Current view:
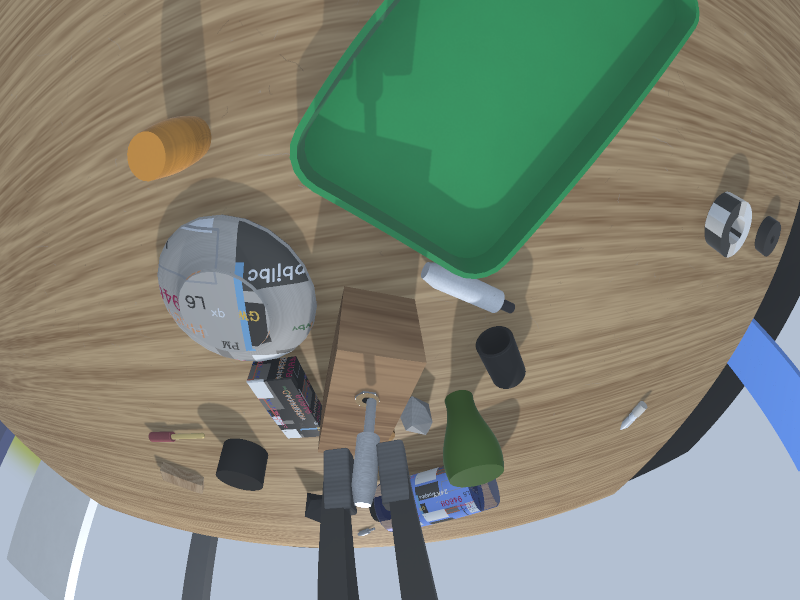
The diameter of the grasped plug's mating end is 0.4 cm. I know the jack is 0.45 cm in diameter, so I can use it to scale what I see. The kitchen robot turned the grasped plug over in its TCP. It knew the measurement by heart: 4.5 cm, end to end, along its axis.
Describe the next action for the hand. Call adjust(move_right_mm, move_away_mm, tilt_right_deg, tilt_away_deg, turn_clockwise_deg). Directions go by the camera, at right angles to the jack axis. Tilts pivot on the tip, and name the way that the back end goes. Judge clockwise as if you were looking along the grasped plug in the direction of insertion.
adjust(-1.9, 3.6, 5, -1, 0)
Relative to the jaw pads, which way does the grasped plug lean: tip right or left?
Right
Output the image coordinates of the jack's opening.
[367, 400]
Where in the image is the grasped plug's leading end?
[371, 399]
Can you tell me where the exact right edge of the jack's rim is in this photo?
[372, 400]
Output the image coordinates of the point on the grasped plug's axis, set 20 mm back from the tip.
[367, 442]
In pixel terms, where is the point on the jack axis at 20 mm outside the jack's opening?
[367, 441]
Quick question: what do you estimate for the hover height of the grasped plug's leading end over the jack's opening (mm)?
2
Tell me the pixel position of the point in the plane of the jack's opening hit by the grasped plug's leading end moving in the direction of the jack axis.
[371, 395]
